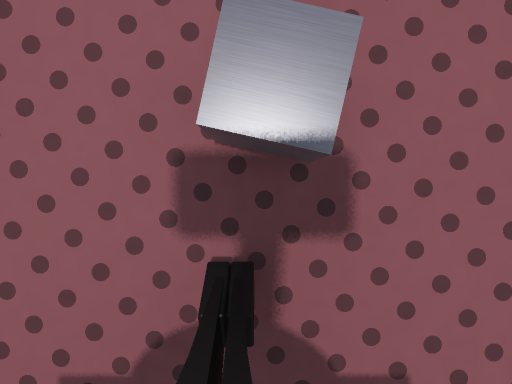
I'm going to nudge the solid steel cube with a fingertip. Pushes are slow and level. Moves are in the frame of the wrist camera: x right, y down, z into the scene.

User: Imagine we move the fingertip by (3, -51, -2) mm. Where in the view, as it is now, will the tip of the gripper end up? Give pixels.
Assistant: (240, 132)

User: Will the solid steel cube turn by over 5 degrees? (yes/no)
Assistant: yes
